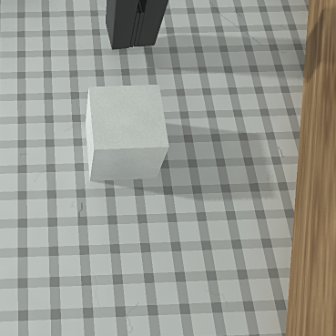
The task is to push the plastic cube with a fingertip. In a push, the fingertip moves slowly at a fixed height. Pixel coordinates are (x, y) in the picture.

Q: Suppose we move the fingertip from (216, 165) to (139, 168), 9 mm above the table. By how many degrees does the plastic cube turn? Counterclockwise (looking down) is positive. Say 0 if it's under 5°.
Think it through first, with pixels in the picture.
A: In the picture, it goes mostly left.
The center of mass is at (123, 134). Projected to the push's height, it's at (121, 142).
The push's line passes below the center of mass.
Pushing left, below the center of mass, turns it clockwise.
Answer: -34
